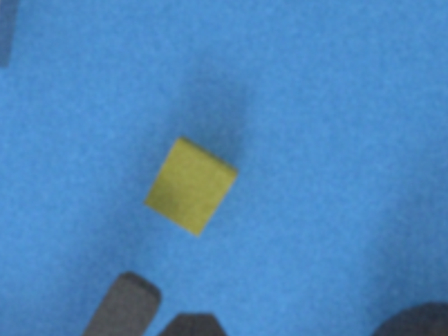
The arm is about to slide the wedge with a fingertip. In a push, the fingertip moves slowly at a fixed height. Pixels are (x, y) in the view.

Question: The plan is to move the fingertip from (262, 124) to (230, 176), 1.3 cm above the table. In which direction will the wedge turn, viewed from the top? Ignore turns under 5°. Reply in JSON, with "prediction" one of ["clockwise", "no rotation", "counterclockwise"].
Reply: {"prediction": "clockwise"}
